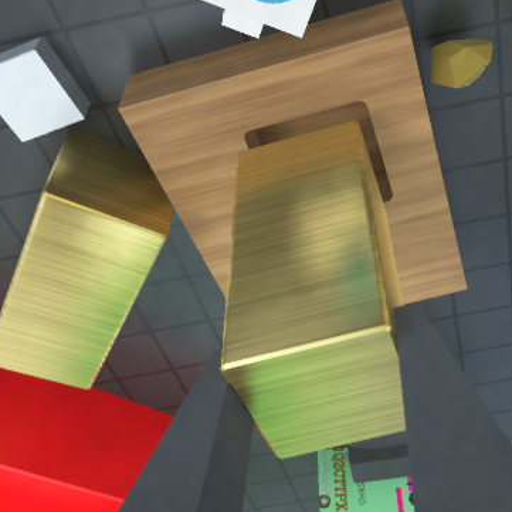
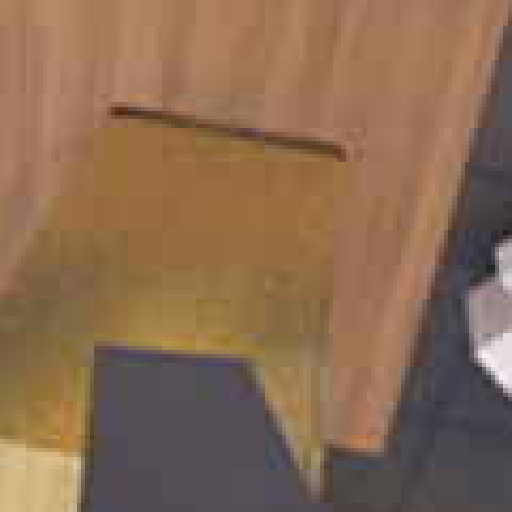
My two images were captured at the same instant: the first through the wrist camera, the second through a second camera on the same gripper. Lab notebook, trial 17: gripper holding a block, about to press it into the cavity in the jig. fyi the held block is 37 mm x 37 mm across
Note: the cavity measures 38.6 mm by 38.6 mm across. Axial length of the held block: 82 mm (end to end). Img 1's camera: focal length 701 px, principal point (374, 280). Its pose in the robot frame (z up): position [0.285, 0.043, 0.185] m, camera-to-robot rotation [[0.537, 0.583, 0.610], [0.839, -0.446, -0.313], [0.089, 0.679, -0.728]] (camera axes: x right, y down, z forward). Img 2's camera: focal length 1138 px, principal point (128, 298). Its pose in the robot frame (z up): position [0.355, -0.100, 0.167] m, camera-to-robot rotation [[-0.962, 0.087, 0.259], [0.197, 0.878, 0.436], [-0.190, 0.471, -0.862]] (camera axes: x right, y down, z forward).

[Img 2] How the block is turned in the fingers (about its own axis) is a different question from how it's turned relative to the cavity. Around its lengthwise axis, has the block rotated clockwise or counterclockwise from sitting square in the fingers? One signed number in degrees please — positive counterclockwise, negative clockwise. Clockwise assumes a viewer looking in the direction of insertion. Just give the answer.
0

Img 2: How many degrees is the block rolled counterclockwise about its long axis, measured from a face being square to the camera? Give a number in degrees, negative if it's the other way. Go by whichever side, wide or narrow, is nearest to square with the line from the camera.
7

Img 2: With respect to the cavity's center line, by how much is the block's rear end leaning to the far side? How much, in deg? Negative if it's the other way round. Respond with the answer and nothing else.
1

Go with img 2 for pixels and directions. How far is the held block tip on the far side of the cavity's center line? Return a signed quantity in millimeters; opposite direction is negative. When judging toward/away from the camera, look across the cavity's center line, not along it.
-2.4

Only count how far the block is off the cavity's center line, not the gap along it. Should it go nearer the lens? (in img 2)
No
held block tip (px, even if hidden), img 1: (315, 185)
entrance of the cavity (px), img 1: (321, 168)
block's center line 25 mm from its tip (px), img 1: (318, 236)
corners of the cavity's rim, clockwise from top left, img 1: (241, 132), (365, 98), (394, 200), (283, 228)
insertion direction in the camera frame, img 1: [-0.09, -0.68, 0.73]
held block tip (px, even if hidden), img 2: (204, 243)
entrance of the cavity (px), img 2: (207, 233)
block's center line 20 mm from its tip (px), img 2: (185, 304)
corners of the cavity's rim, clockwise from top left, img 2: (106, 101), (348, 146), (300, 354), (82, 310)
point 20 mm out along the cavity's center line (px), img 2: (190, 289)
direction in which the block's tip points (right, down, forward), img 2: [0.19, -0.48, 0.86]
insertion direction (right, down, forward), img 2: [0.19, -0.47, 0.86]
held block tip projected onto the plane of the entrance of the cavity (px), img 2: (211, 220)
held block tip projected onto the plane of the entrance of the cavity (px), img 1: (314, 169)
